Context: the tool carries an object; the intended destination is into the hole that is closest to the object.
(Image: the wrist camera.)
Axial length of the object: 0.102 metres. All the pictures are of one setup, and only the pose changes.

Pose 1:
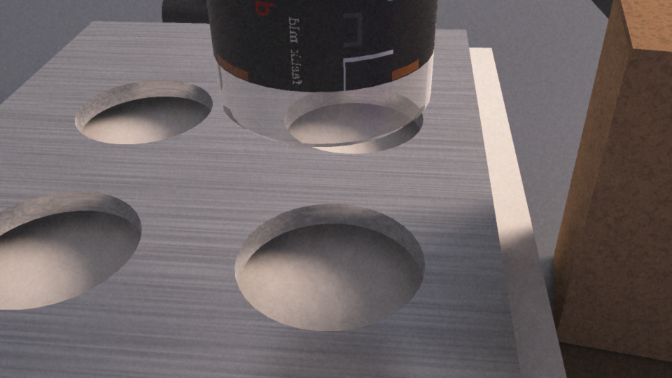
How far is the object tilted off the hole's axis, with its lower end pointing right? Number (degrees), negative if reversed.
0

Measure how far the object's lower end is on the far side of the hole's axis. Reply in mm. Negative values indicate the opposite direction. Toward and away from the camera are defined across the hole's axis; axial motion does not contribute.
0
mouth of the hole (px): [329, 260]
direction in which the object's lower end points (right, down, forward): [0.02, 0.82, 0.58]

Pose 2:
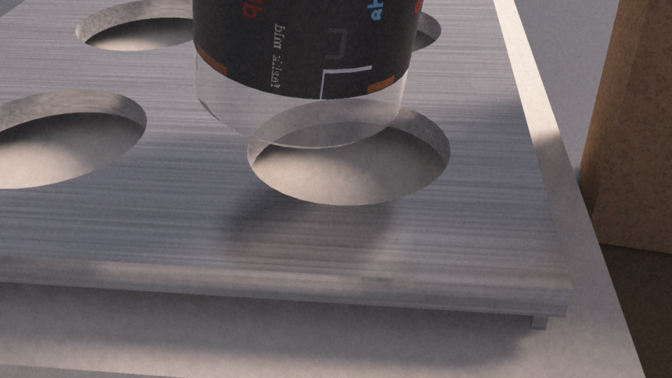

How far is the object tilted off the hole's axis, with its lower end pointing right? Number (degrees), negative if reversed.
-8

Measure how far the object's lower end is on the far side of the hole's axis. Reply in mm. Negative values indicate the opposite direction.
-5
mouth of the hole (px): [348, 145]
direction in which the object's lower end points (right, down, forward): [-0.12, 0.77, 0.63]

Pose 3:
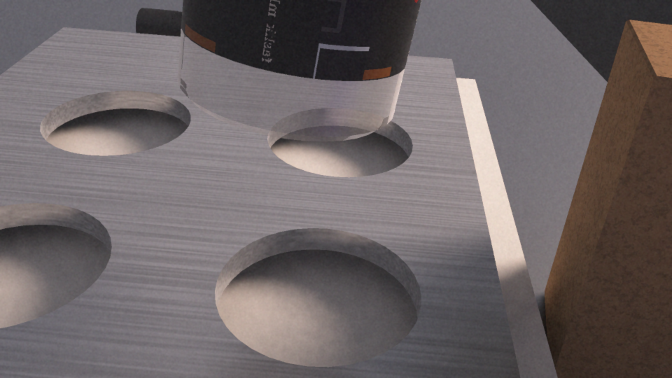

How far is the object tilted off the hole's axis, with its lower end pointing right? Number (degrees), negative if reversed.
-7

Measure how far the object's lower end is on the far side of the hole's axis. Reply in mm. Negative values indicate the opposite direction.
7
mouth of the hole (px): [319, 288]
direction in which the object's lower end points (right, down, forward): [-0.18, 0.87, 0.46]
